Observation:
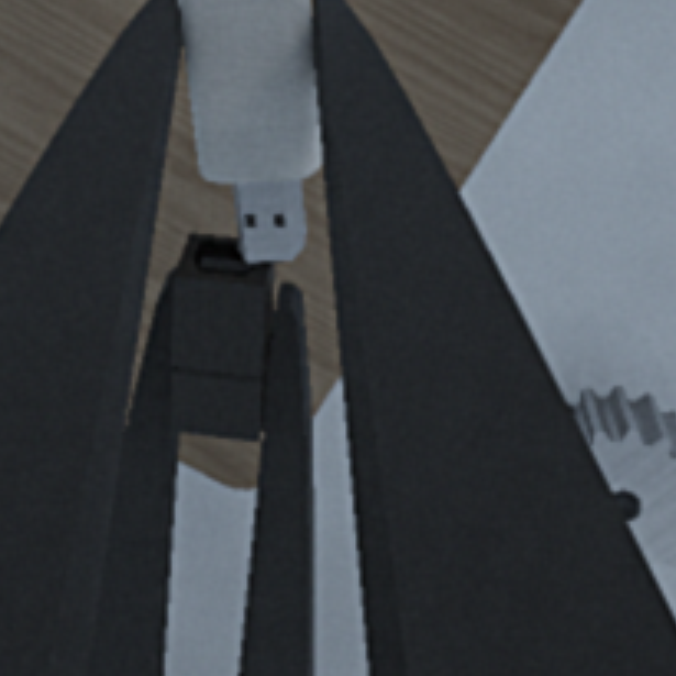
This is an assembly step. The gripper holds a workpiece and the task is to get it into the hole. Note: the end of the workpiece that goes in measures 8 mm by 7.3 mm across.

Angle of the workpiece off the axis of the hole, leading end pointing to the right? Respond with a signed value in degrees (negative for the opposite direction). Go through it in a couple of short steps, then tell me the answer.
Leading end at (272, 247)
30 mm back along its center line: (247, 20)
If it were straight, that would be at (281, 22)
The difference has a component of 33.8 px to the left
At about 8.52 px/mm, that's 33.8 / 8.52 = 4.0 mm
Its tail end leans asin(4.0 / 30) = 8° that way, so its leading end points to the right
Answer: 8

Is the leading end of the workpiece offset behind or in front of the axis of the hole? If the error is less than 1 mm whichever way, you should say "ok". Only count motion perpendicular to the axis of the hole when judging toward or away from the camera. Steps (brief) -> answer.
Leading end at (272, 247), hole at (225, 258)
Gap along the axis ≈ 3.2 mm
Pushed straight in, it lands at (271, 270)
Its miss has a component of 10.0 px toward the viewer
Scale that way ≈ 4.28 px/mm
Offset = 10.0 / 4.28 = 2.3 mm
Answer: in front

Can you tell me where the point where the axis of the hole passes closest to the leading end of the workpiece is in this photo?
(226, 236)
